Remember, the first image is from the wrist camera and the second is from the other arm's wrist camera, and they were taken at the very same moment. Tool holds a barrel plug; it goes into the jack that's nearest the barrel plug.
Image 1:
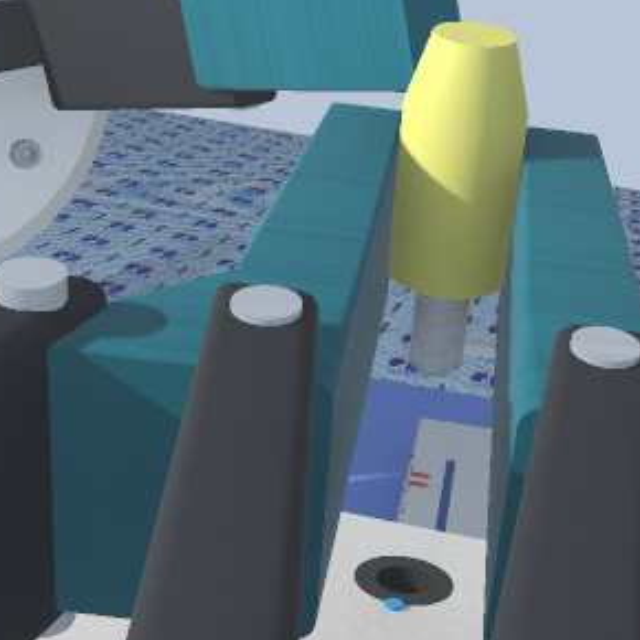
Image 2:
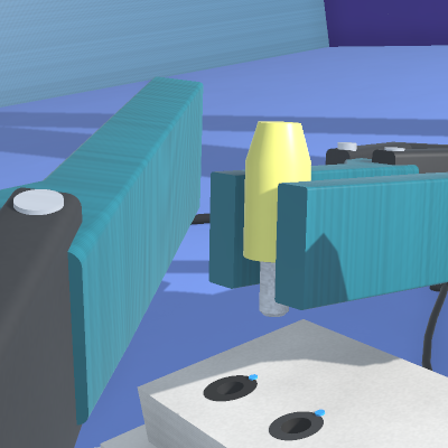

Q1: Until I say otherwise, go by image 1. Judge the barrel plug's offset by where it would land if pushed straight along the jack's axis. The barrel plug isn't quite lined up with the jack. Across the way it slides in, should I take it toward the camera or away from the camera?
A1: toward

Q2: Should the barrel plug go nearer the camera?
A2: Yes

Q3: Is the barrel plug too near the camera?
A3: No

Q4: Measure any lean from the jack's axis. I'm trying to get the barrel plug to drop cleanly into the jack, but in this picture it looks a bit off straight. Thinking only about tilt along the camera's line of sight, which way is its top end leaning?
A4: Toward the camera

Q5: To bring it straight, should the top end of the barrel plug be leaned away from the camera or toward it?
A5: Lean it 12 degrees away from the camera.
